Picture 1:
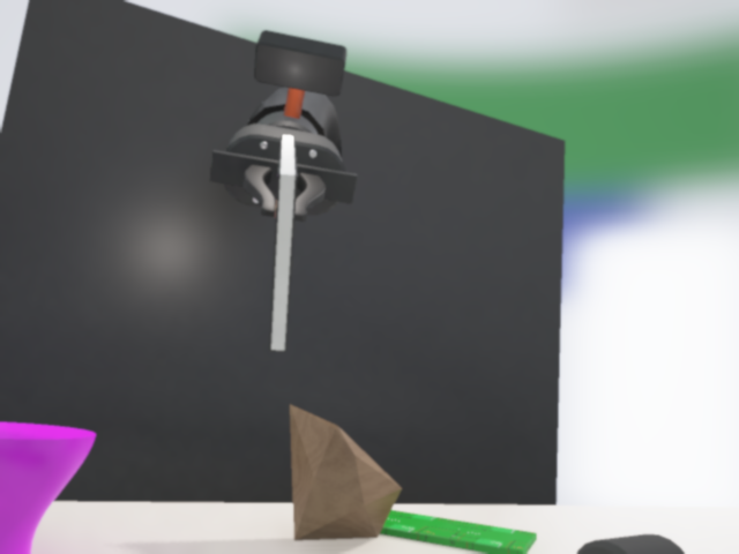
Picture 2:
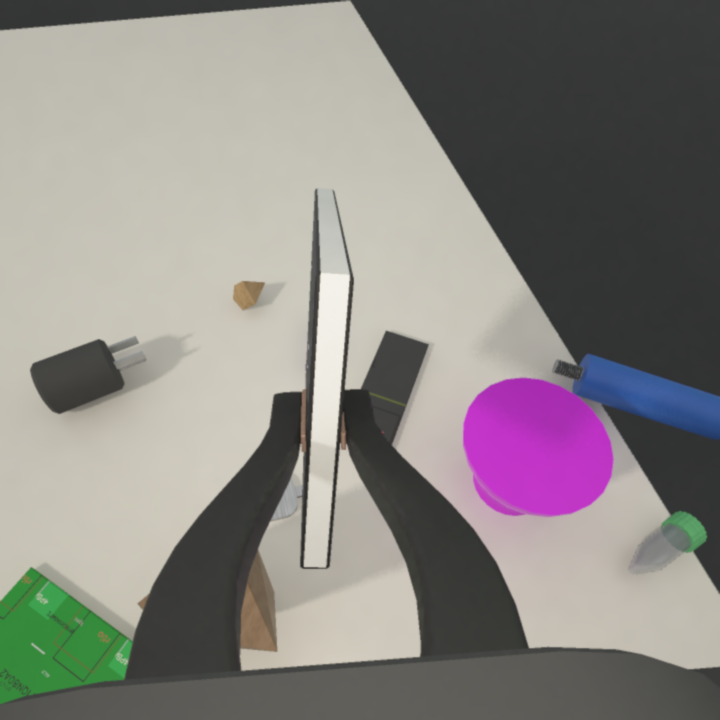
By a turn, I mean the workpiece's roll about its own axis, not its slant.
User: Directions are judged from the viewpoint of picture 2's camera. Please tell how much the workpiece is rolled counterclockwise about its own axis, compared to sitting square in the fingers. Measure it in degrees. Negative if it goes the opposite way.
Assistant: -5
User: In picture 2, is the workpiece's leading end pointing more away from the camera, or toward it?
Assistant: away
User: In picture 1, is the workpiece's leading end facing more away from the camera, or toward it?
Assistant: toward
